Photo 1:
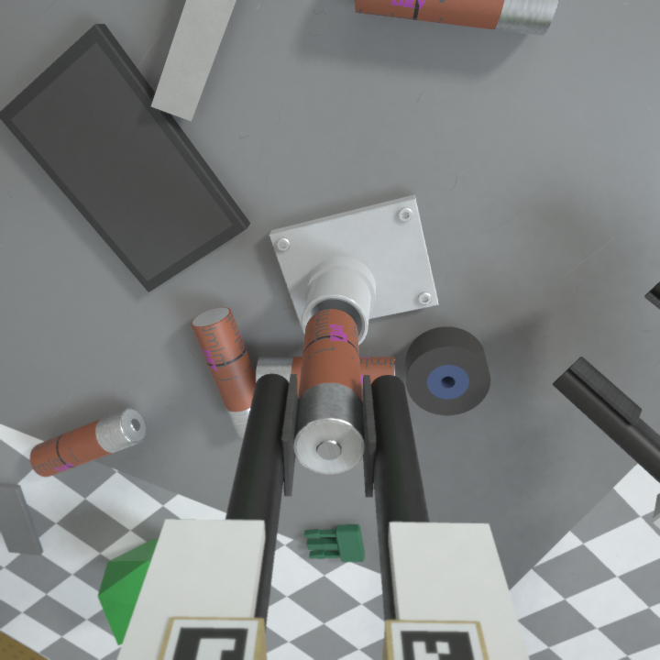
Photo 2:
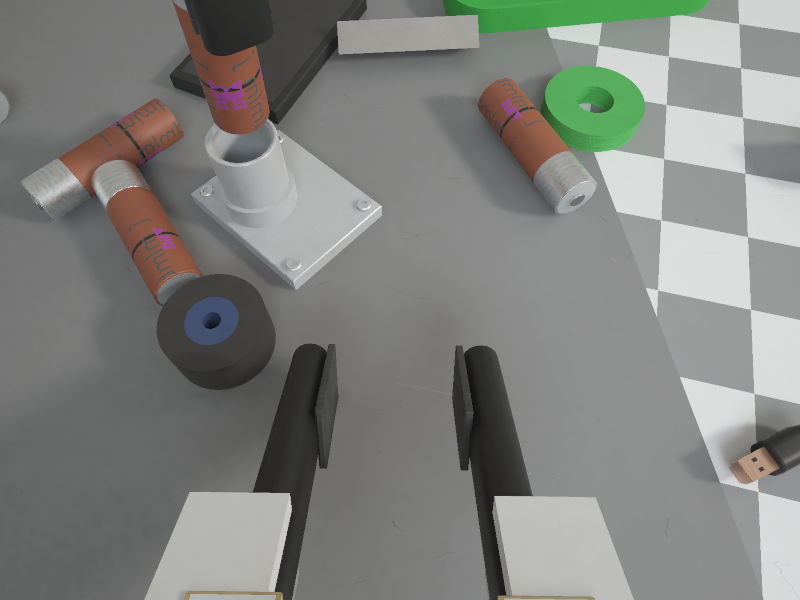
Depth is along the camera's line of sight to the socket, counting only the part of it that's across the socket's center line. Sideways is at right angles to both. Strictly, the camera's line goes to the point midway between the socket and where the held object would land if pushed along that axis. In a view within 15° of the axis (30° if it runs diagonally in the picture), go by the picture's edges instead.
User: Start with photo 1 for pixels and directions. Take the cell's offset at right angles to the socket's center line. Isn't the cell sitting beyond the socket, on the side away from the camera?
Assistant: No

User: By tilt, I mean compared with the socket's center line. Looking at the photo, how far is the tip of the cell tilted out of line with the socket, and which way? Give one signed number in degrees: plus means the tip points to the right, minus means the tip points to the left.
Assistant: -5°
